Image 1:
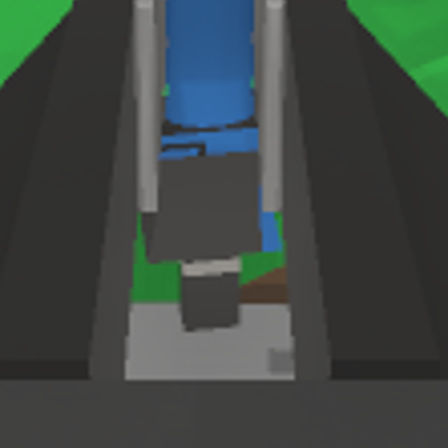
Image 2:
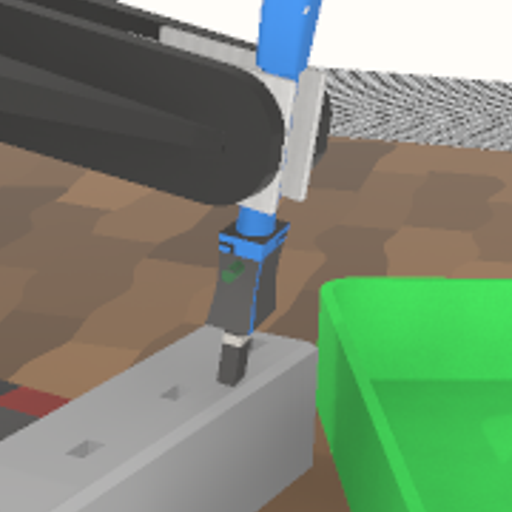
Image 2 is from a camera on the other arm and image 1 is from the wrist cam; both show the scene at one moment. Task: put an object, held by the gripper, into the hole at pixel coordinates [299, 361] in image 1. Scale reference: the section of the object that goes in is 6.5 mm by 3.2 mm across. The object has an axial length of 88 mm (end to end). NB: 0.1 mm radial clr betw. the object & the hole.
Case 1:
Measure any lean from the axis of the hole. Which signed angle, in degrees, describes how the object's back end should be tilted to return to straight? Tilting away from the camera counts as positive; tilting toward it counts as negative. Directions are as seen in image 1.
-8°
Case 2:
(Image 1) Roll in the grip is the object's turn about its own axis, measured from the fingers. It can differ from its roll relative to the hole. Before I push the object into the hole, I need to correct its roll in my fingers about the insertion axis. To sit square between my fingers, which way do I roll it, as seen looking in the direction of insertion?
Clockwise
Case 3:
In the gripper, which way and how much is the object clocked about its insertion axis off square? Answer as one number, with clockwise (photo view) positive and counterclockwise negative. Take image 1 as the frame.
-9°
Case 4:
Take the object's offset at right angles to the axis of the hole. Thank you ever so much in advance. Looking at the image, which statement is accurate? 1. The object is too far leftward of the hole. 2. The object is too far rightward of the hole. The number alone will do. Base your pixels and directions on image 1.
1
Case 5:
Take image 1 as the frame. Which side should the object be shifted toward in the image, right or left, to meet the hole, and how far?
Right, 10.3 mm
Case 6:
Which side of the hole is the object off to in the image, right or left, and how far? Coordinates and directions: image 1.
Left, 10.3 mm
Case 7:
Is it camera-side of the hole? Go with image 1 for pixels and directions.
No.
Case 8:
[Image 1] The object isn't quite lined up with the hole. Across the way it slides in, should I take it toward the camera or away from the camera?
toward
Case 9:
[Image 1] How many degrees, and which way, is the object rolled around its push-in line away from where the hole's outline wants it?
9° counterclockwise.
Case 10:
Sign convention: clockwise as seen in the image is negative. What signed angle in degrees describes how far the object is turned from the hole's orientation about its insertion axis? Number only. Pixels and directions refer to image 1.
9
